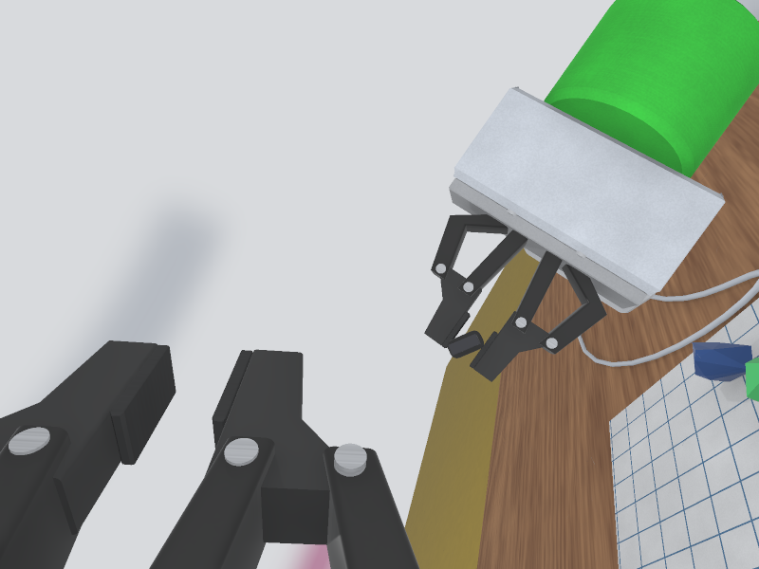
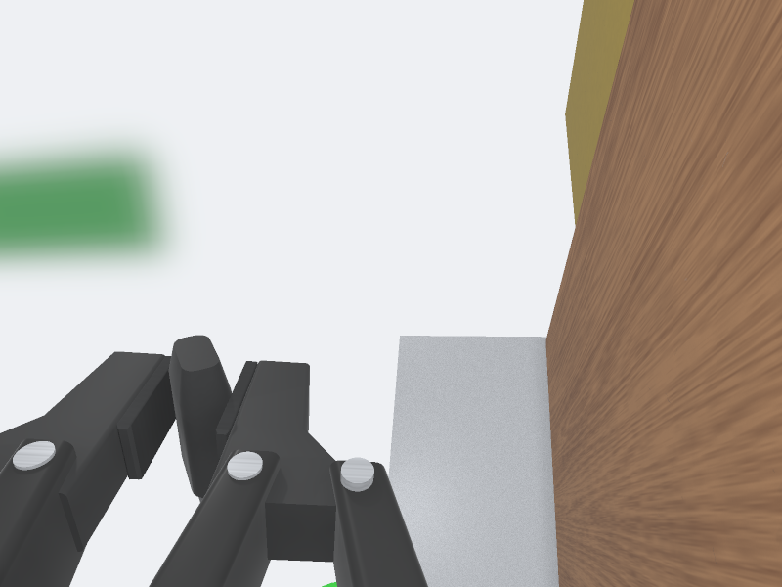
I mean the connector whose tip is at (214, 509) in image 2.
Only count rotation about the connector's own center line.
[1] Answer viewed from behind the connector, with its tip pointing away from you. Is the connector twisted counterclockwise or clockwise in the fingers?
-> Counterclockwise
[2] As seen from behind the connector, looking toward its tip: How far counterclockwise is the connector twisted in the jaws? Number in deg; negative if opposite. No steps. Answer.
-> 31
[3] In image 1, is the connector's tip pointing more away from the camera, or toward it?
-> Toward
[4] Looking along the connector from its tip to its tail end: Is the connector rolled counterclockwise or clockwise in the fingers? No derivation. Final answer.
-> Clockwise
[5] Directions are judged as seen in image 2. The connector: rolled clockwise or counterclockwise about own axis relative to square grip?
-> Counterclockwise
